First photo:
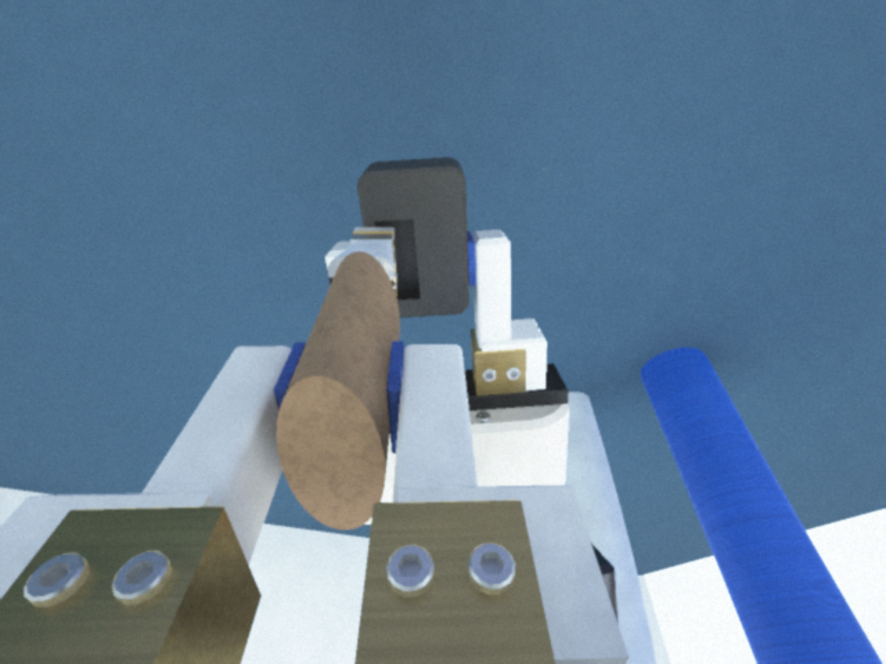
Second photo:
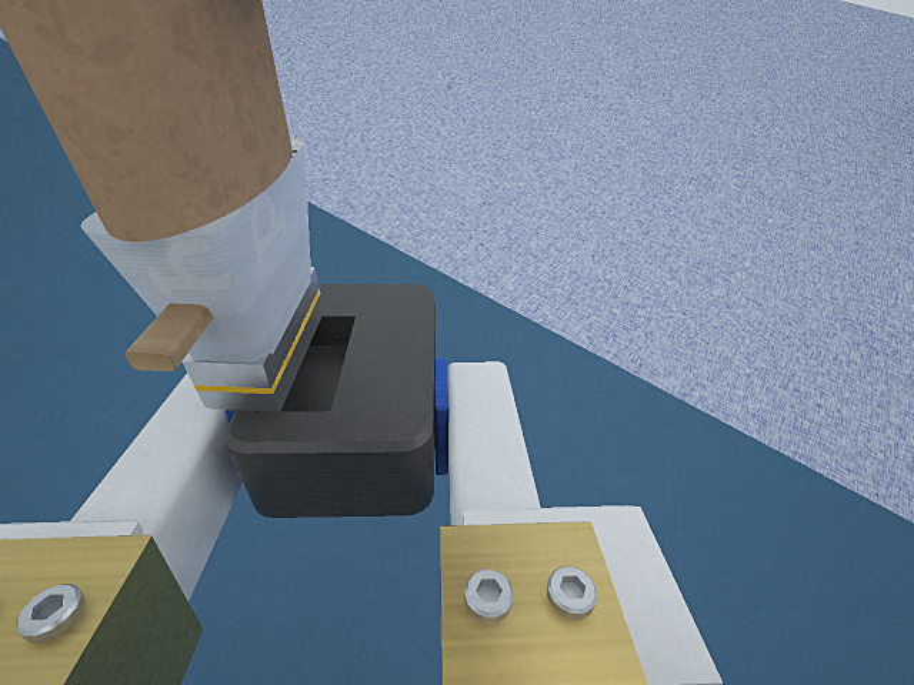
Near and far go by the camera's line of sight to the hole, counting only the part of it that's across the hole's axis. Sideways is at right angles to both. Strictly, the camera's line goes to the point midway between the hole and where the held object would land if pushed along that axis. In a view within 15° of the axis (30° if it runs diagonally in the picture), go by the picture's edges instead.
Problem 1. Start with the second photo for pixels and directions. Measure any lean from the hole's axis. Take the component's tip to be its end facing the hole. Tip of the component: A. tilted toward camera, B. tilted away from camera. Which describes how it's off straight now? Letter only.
B

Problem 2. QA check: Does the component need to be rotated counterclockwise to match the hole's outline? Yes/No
Yes

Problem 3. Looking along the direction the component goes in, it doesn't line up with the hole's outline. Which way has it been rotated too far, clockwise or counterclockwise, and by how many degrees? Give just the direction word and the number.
clockwise 4

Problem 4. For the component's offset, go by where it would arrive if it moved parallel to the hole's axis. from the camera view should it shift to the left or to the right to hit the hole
to the right

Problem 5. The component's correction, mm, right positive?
5.9 mm

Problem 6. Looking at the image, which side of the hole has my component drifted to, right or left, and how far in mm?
Left, 5.9 mm
